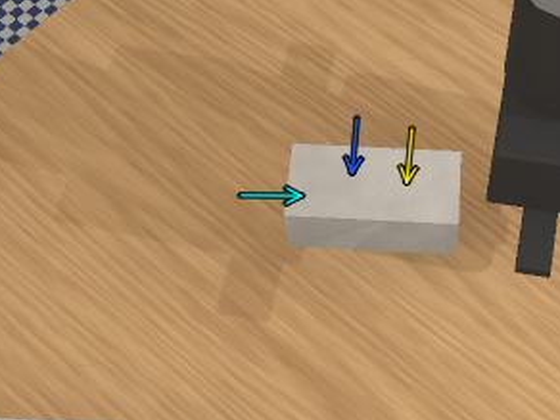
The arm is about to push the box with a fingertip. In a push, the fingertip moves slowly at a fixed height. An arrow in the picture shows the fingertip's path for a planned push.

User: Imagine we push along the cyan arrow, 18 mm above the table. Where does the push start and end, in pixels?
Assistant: From [240, 195] to [301, 195]

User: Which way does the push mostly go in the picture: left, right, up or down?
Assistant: right

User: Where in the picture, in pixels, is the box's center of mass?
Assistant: [374, 199]

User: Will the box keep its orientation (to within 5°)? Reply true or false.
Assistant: true
